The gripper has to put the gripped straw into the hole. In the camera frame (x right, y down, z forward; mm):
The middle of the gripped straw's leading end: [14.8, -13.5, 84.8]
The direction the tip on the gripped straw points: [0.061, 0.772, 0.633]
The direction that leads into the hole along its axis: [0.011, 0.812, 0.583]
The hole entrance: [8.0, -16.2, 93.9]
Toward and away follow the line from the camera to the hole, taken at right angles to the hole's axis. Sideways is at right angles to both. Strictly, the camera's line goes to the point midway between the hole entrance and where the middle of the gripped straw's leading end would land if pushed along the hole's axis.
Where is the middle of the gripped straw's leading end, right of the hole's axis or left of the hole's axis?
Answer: Right

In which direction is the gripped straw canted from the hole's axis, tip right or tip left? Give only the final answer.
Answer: Right

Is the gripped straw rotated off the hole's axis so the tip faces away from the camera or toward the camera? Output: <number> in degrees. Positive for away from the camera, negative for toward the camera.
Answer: +4.0

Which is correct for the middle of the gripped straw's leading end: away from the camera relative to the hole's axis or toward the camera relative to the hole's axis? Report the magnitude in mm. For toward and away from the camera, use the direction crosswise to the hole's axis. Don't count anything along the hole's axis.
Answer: Toward, 8 mm
